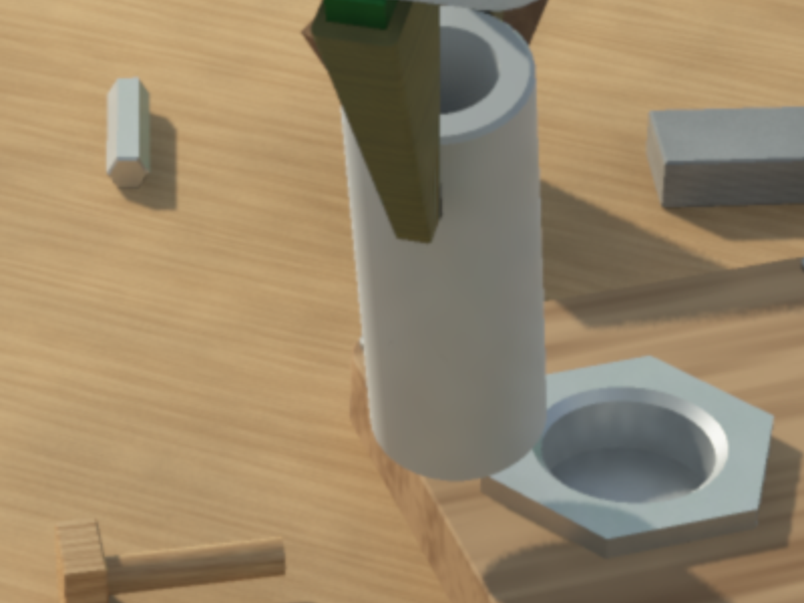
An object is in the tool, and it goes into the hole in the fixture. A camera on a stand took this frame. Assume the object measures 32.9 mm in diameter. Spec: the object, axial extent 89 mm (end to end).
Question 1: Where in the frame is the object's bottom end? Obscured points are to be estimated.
[458, 411]
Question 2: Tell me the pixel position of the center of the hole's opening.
[629, 443]
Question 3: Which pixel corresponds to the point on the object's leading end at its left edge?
[370, 409]
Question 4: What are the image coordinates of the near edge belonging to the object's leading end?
[454, 481]
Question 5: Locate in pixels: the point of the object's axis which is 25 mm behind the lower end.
[453, 322]
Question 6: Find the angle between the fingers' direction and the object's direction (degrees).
0.0
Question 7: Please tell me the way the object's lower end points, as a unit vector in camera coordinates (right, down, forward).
[0.03, 0.67, 0.74]
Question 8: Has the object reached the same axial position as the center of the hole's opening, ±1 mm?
no
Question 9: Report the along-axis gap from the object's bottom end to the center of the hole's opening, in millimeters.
15.1
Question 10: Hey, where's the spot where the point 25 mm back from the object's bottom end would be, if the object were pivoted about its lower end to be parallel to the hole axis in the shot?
[462, 299]
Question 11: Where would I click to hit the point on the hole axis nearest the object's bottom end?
[634, 379]
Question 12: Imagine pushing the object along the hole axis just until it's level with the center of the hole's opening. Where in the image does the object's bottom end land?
[456, 476]
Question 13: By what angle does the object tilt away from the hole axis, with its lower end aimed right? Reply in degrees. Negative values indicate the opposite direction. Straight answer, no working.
+3.3
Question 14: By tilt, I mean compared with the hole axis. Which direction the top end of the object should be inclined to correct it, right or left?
It should be inclined to the right.
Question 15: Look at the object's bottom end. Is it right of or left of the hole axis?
left
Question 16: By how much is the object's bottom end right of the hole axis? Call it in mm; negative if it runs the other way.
-32.4
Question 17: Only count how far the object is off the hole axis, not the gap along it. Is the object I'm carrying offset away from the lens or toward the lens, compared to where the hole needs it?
It's offset toward the lens.
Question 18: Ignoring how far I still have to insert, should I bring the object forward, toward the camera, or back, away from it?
I should bring it back.
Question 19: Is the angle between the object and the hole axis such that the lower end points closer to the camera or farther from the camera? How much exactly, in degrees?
14.9° farther
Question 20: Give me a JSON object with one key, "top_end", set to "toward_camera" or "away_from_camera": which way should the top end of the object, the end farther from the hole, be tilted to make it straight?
{"top_end": "away_from_camera"}
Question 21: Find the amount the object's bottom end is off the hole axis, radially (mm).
35.1
